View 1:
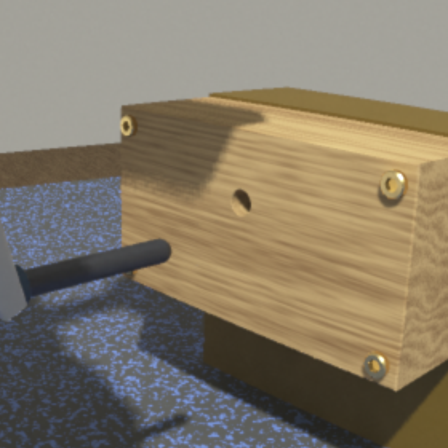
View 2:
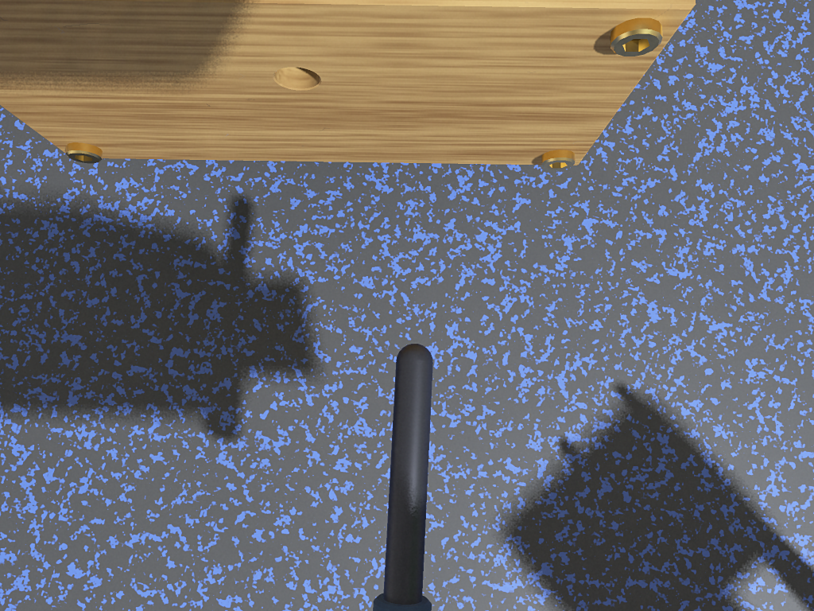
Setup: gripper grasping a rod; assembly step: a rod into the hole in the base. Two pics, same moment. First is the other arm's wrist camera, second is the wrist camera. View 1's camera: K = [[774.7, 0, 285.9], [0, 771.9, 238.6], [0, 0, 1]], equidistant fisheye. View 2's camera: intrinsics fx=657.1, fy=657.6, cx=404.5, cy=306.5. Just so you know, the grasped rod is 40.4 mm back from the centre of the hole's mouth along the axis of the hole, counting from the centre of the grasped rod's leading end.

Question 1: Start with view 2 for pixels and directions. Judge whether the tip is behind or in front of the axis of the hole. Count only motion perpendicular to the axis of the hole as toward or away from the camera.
In front
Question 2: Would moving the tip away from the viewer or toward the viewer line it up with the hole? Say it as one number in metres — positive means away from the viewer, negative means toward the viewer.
+0.002
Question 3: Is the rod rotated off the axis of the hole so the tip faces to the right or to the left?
Right
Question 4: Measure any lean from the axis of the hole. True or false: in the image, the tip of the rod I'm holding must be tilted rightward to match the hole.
False
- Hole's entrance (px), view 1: [240, 202]
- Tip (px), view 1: [168, 248]
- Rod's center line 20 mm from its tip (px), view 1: [88, 268]
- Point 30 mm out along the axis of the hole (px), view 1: [151, 223]
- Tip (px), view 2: [415, 343]
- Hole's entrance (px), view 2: [297, 79]
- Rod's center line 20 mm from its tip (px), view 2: [408, 487]
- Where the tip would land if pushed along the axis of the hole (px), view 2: [418, 78]
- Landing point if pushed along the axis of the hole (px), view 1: [295, 215]
